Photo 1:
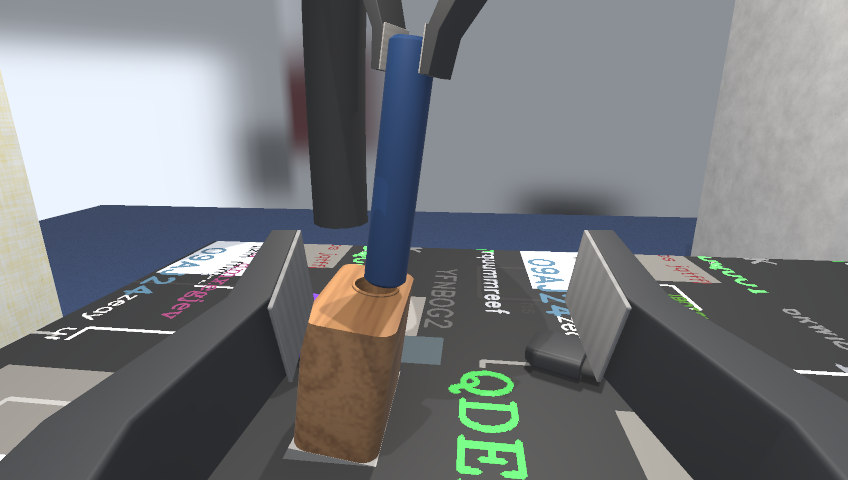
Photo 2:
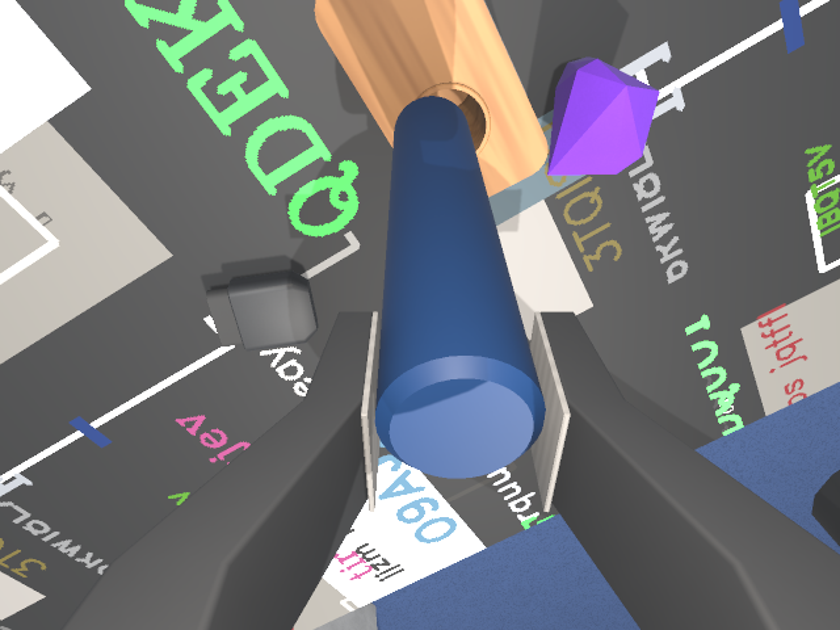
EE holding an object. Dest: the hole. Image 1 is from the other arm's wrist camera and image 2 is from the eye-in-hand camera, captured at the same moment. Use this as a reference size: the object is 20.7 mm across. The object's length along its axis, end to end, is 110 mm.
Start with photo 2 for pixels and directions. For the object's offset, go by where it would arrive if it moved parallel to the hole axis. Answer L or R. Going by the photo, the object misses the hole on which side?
L
